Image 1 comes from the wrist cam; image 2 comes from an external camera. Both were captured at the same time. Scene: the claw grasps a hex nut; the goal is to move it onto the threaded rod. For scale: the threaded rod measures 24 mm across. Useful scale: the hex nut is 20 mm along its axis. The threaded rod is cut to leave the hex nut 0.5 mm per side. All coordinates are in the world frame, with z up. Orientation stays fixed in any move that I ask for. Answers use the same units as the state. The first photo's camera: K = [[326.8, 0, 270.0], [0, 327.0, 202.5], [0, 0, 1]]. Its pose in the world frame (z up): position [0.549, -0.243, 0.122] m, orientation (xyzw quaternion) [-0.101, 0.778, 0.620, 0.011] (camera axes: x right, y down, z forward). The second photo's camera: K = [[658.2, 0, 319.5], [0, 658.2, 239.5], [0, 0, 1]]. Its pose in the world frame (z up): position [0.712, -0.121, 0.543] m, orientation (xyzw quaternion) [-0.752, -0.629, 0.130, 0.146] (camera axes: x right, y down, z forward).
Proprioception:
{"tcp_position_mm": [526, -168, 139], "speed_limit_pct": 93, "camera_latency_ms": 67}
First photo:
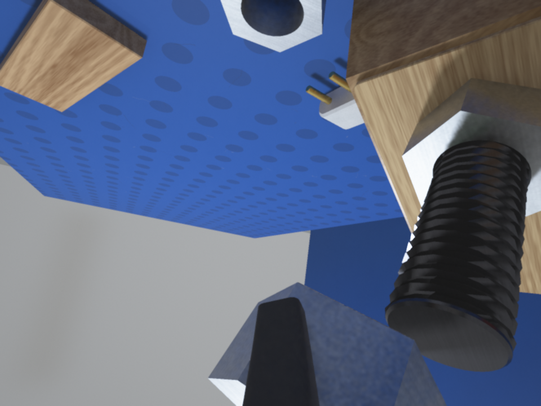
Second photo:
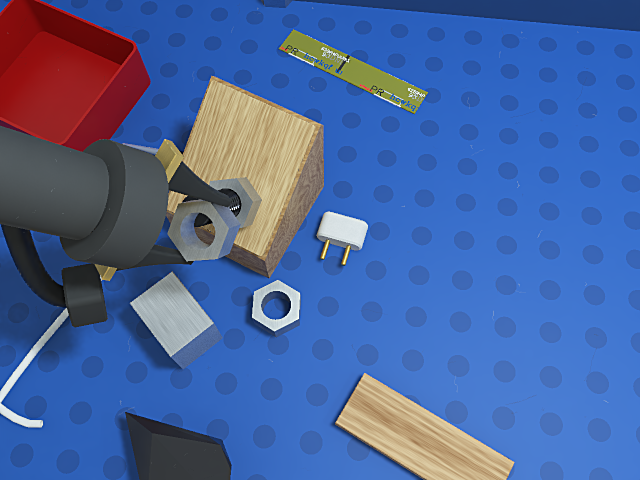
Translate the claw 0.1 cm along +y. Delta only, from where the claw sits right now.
[0, 1, 0]
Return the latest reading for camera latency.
67 ms
